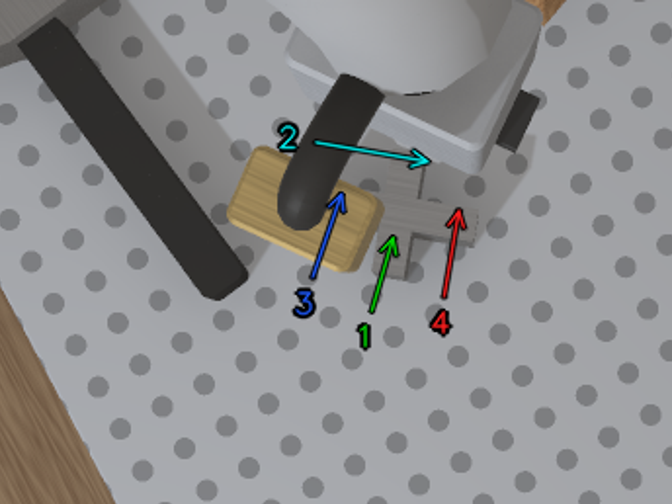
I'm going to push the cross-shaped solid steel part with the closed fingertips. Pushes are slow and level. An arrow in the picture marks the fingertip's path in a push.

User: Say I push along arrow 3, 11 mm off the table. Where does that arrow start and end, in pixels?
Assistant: From (312, 277) to (341, 194)

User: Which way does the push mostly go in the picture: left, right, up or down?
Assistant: up

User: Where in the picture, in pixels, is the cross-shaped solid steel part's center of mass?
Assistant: (399, 216)

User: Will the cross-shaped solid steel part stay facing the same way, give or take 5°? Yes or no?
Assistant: No
